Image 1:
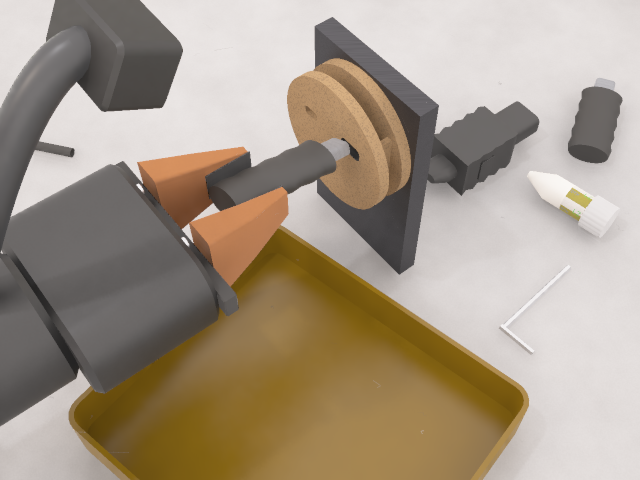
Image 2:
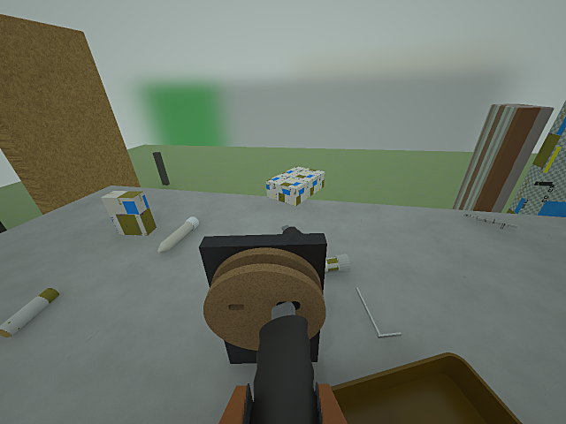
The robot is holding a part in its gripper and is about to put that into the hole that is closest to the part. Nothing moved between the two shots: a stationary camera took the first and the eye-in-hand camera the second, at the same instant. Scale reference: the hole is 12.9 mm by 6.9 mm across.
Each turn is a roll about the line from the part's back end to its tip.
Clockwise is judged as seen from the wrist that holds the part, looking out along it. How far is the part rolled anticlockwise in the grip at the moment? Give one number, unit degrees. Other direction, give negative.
25
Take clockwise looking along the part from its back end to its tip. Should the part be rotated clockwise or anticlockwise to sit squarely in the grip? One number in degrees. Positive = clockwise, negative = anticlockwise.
25
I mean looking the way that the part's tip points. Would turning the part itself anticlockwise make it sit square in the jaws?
No
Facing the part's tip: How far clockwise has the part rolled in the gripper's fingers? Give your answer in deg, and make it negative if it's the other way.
25
